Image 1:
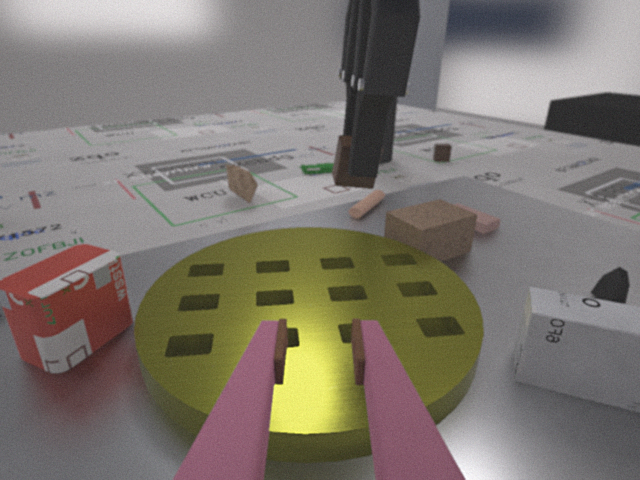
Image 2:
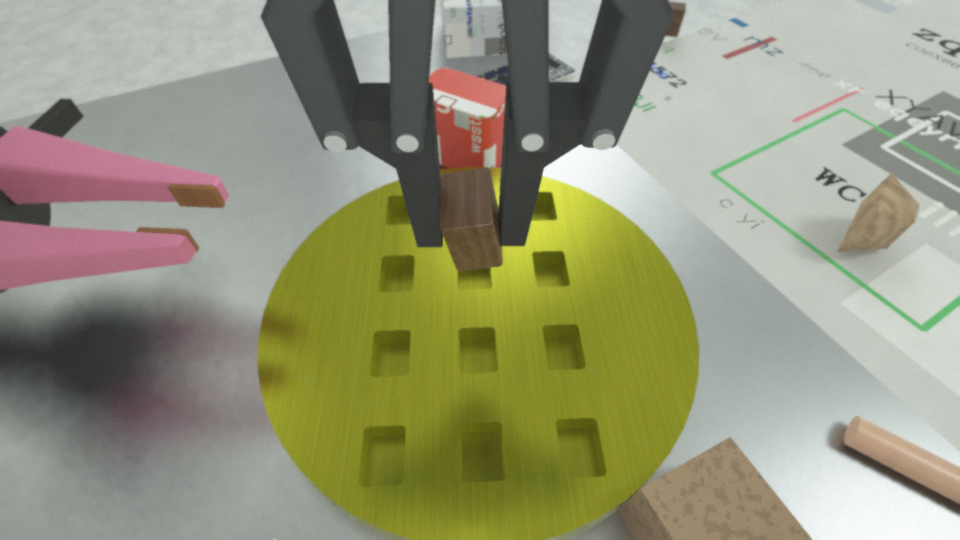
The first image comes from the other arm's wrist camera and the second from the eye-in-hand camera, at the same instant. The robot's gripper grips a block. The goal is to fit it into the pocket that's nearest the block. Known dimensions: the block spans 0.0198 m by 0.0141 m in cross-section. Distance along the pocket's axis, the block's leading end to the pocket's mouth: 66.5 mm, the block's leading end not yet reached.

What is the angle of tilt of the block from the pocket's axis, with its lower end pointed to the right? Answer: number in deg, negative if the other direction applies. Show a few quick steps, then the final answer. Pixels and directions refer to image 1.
Lower end at (352, 181)
10 mm back along its center line: (356, 163)
If it were straight, that would be at (353, 161)
The difference has a component of 2.9 px to the right
At about 2.04 px/mm, that's 2.9 / 2.04 = 1.4 mm
Its top leans asin(1.4 / 10) = 8° that way, so its lower end points to the left
Answer: -8

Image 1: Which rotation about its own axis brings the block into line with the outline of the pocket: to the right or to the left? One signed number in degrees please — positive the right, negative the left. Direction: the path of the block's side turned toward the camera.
1

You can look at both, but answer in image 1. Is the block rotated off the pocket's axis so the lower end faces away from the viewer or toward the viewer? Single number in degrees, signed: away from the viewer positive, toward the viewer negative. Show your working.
If it were straight, the block would be seen about 72° from end-on
It's seen about 64° from end-on
Its top leans 72 - 64 = 8° toward the viewer, so its lower end points away from the viewer
Answer: 8
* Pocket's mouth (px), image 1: (347, 293)
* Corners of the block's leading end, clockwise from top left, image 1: (331, 173), (368, 176), (374, 189), (334, 186)
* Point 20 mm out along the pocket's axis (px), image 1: (348, 262)
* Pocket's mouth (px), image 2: (477, 349)
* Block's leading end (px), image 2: (478, 241)
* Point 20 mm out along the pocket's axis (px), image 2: (477, 323)
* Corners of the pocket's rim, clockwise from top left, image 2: (458, 328), (494, 326), (498, 372), (459, 373)
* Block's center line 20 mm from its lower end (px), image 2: (466, 199)
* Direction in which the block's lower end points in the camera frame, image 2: [0.16, 0.52, 0.84]
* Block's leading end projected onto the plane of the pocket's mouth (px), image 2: (478, 349)
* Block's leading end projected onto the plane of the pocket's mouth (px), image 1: (347, 292)
